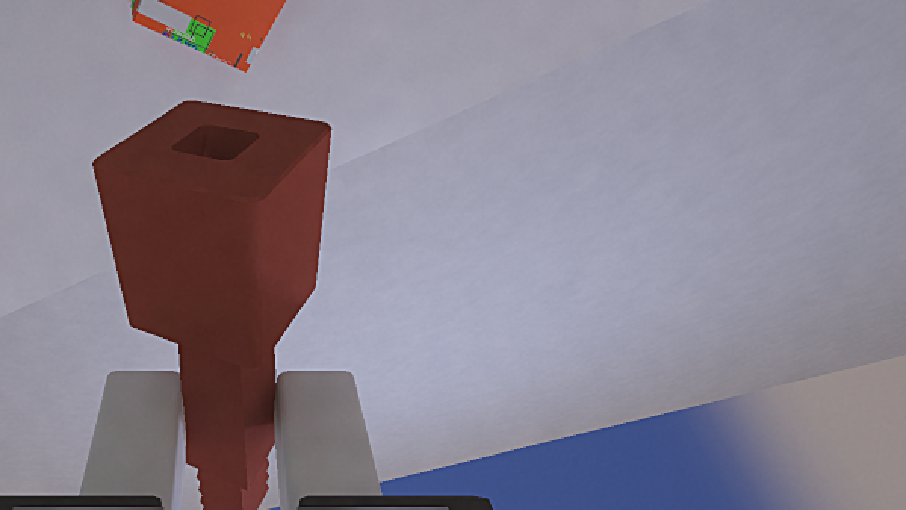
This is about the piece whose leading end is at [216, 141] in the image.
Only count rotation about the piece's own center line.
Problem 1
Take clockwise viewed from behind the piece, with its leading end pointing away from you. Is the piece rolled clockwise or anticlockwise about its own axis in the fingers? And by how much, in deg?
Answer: anticlockwise, 28°

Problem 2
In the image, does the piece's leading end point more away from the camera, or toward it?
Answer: toward
